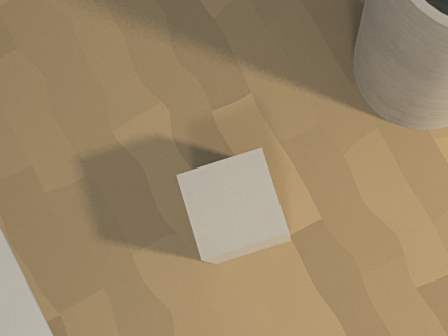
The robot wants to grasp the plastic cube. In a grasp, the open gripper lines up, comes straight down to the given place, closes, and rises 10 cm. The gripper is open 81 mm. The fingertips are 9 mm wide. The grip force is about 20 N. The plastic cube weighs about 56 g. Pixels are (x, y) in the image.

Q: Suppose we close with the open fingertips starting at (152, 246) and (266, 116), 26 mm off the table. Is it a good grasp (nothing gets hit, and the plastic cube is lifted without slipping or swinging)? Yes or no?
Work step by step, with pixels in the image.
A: Way in: clear.
The fingers overlap it by 14 mm from their tips.
They meet a corner or a slope.
That's too steep for friction to hold.
Answer: No
